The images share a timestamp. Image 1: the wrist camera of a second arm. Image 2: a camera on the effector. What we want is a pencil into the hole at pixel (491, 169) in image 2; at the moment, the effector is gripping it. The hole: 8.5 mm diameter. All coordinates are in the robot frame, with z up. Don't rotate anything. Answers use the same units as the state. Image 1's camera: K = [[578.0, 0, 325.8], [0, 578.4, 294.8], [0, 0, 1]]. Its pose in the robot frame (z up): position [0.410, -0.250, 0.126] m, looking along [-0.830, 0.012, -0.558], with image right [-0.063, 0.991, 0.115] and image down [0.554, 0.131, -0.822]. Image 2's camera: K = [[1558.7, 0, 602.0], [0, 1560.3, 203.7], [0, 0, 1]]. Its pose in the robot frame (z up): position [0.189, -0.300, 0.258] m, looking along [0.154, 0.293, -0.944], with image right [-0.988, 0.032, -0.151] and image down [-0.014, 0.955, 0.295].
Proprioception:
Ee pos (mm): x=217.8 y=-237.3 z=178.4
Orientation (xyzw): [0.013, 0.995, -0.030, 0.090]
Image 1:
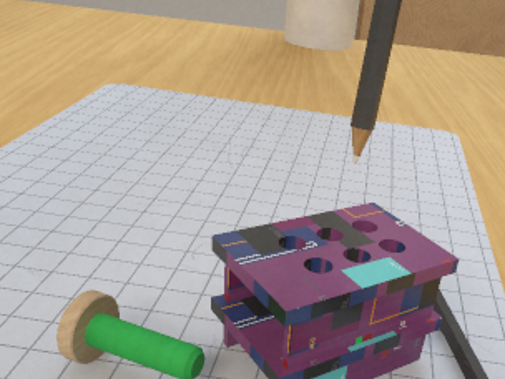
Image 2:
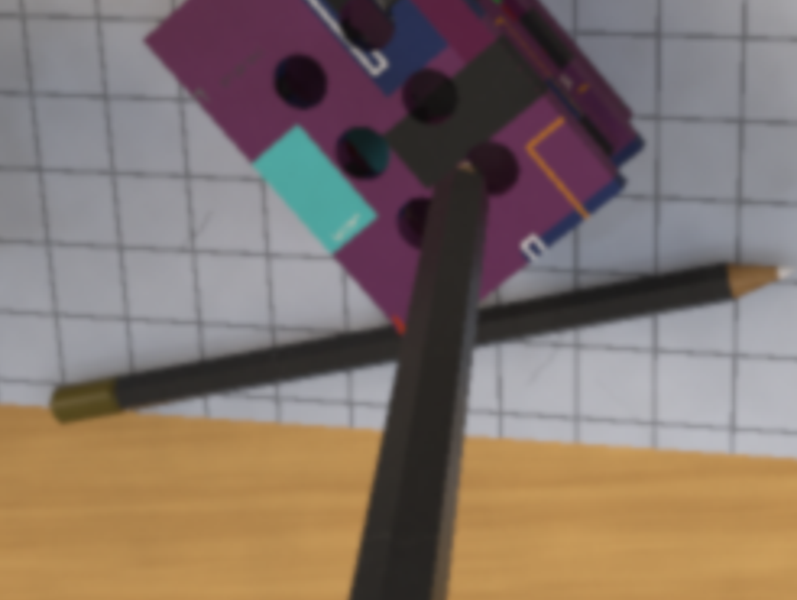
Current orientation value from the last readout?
[0.013, 0.995, -0.030, 0.090]
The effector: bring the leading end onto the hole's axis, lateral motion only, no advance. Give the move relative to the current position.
x=1.3 y=6.2 z=0.0
